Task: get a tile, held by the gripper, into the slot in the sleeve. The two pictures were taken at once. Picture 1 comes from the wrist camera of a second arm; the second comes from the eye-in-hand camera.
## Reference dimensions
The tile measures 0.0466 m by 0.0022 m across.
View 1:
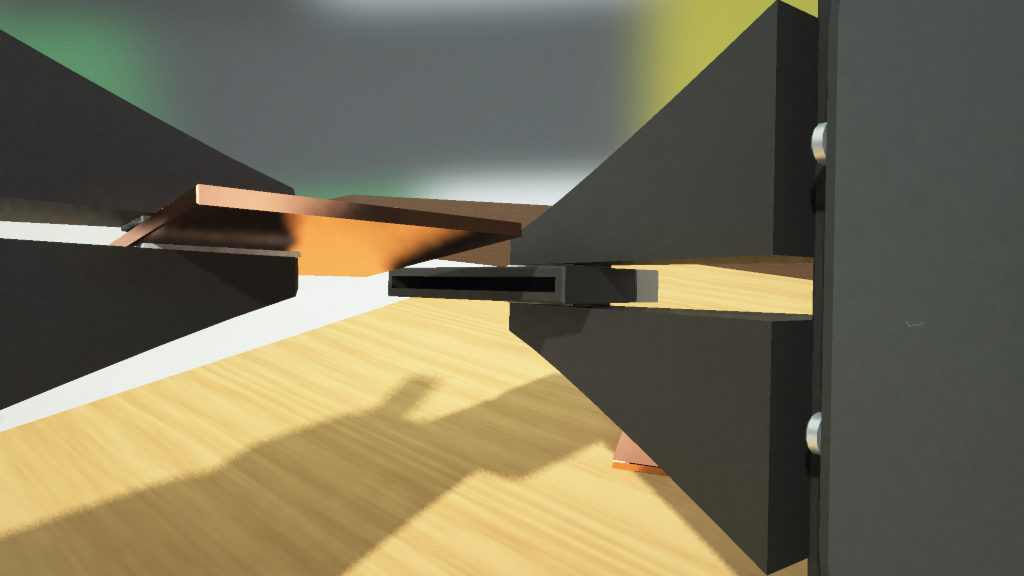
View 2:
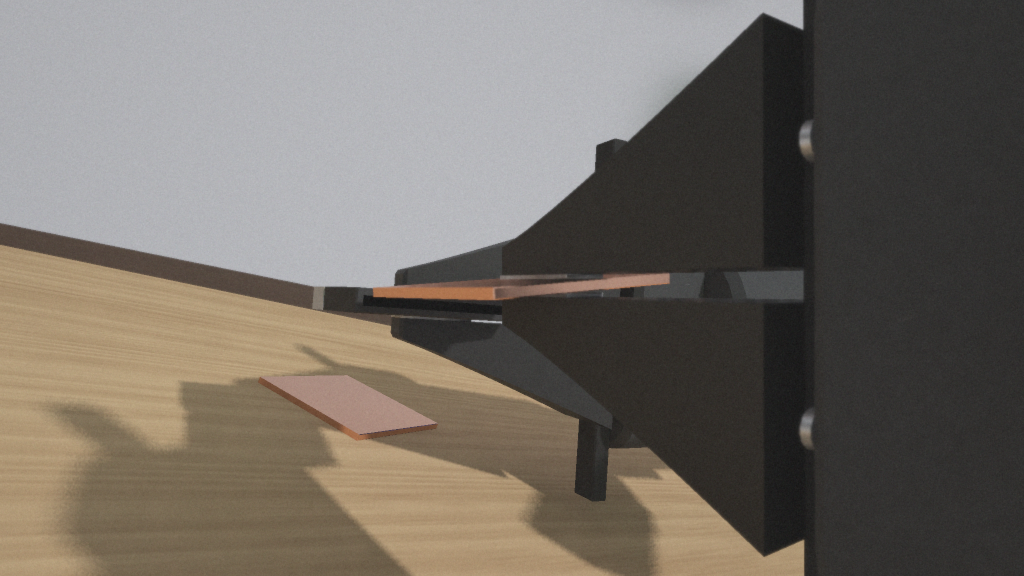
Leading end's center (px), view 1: (434, 253)
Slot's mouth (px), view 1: (462, 283)
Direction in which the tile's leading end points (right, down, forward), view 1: [0.71, 0.01, 0.70]
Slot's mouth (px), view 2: (445, 306)
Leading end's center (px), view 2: (456, 285)
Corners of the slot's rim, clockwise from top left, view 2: (363, 295), (515, 306), (514, 315), (362, 305)
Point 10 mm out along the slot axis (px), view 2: (465, 307)
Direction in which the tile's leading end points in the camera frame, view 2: [-0.59, 0.00, 0.81]
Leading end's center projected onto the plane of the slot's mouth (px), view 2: (443, 285)
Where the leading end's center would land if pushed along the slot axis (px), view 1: (460, 255)
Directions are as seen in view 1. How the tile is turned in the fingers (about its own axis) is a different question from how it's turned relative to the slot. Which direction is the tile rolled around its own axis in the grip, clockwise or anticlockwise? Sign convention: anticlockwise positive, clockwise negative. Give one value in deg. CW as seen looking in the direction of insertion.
4
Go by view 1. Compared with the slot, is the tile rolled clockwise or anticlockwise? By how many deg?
8° anticlockwise
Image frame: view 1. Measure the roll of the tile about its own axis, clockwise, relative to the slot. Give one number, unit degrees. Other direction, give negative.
-8
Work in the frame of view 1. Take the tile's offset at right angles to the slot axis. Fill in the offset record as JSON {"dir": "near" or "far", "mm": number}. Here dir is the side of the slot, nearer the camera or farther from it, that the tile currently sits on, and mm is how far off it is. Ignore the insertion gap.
{"dir": "far", "mm": 1.1}
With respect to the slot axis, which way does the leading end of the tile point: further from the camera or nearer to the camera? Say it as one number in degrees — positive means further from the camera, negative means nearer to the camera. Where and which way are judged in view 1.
-1
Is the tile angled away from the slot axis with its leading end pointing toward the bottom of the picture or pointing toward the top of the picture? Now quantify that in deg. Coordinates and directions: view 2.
0°
